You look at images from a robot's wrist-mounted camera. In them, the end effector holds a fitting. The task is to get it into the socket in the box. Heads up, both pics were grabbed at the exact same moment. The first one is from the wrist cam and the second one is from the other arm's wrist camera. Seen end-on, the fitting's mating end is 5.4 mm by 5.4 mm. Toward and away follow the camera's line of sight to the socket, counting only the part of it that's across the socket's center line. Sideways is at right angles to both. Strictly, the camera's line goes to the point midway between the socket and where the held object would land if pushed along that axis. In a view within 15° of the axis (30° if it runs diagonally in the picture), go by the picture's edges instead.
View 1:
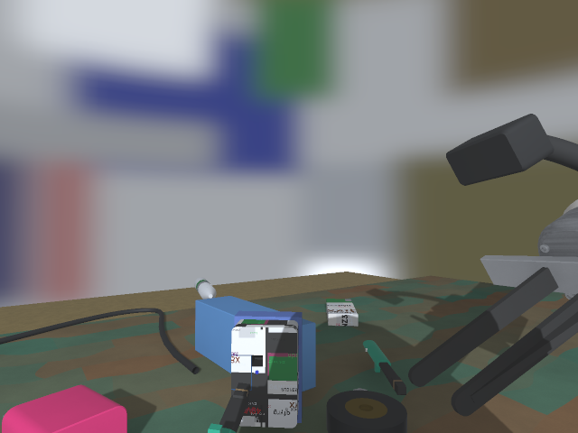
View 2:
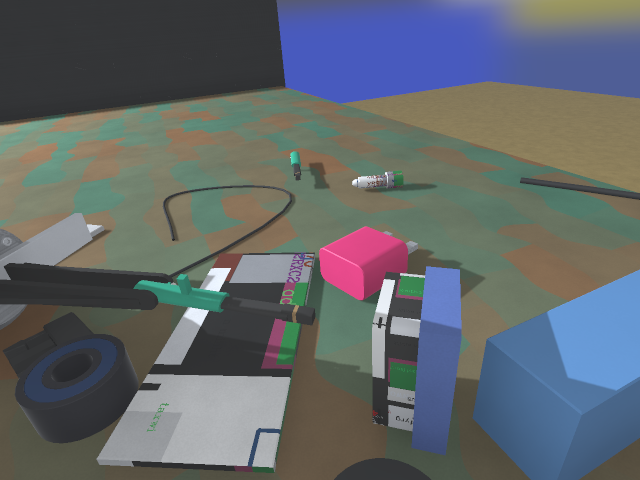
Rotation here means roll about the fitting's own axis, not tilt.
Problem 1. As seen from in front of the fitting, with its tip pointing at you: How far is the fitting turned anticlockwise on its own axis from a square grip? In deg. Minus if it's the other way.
6
